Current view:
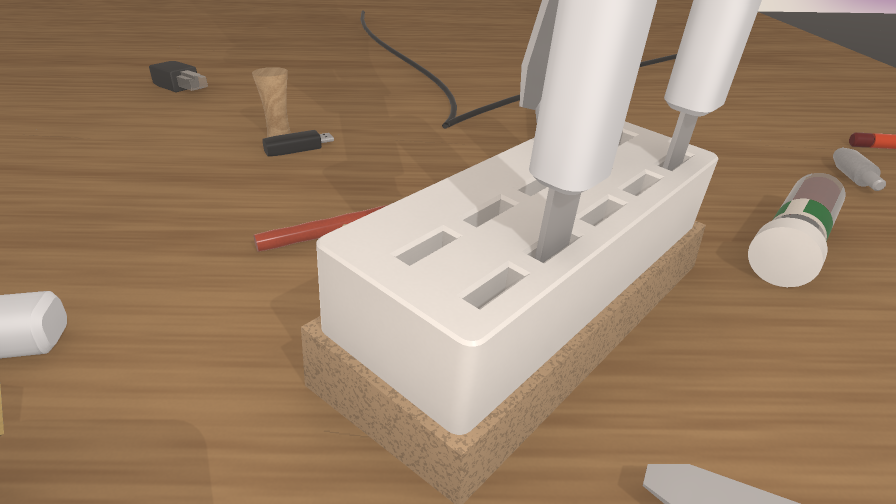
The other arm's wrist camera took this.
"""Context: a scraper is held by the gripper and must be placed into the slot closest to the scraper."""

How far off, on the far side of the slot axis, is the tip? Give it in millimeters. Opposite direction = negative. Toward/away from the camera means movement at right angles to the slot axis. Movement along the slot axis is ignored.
-3

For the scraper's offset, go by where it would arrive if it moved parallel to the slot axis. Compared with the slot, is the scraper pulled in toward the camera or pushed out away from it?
Pulled in

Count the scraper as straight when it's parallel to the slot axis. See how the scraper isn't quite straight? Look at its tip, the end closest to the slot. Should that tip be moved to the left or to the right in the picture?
Right

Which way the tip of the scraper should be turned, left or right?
It should be turned to the right.

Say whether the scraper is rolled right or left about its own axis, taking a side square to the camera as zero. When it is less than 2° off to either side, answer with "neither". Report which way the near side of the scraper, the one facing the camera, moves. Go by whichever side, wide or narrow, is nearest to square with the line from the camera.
Left

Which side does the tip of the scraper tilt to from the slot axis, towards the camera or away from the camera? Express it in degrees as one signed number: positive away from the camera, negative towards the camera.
-18

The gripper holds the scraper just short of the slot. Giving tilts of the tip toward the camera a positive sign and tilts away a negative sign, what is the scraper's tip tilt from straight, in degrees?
+18°
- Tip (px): [527, 108]
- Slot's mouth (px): [489, 209]
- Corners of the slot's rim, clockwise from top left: [462, 217], [501, 196], [514, 202], [476, 224]
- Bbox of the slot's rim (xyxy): [462, 196, 514, 224]
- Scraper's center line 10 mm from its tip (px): [542, 61]
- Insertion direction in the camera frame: [-0.08, 0.81, 0.57]
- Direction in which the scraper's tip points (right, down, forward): [-0.28, 0.91, 0.31]
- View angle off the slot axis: 59°

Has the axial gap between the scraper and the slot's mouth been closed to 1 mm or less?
No
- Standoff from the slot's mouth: 29 mm
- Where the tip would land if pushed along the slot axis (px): [508, 220]
